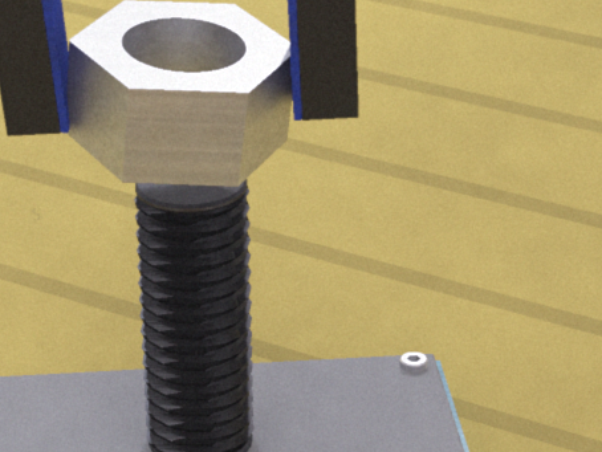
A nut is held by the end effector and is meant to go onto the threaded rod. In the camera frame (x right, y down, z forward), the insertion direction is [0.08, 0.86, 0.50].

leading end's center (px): (175, 137)
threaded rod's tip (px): (191, 181)
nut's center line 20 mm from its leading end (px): (183, 46)
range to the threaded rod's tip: 39.2 cm
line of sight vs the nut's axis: 62°
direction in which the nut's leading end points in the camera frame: [-0.03, 0.82, 0.58]
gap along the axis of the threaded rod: 11.9 mm
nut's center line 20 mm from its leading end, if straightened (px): (172, 43)
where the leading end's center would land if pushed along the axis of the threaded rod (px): (177, 191)
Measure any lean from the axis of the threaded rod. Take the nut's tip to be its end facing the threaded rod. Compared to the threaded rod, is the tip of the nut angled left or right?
Left.
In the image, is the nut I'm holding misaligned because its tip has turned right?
No
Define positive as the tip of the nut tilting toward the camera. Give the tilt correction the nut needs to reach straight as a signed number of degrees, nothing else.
4
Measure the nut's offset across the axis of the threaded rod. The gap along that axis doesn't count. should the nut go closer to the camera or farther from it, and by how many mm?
farther from the camera, 4.5 mm
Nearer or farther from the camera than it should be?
nearer
